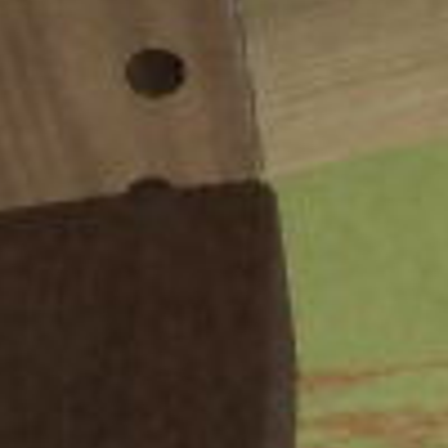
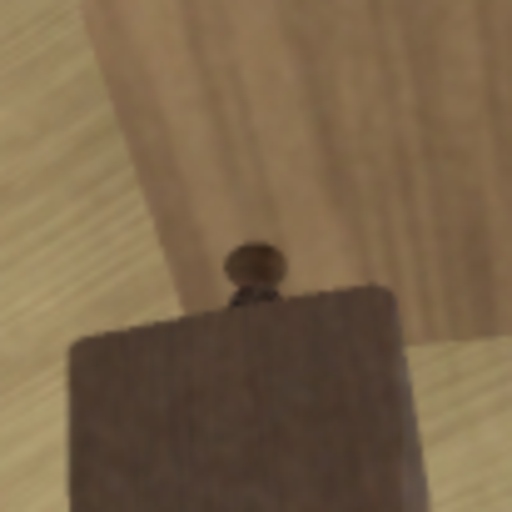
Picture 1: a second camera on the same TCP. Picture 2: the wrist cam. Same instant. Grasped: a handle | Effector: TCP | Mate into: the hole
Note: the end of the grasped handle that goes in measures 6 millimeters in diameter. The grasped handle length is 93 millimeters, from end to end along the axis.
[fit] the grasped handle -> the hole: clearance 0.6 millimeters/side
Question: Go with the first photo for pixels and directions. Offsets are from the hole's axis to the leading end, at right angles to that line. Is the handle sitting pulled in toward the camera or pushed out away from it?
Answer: Pushed out away from the camera, 6.9 mm.

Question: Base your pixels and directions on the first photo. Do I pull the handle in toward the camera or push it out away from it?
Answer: Pull it in toward the camera, 6.9 mm.

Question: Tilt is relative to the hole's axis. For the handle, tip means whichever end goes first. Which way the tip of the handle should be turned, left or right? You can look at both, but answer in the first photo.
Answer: It should be turned to the left.

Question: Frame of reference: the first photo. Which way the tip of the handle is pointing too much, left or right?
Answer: It points too much to the right.

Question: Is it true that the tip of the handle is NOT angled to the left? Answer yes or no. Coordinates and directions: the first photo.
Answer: yes
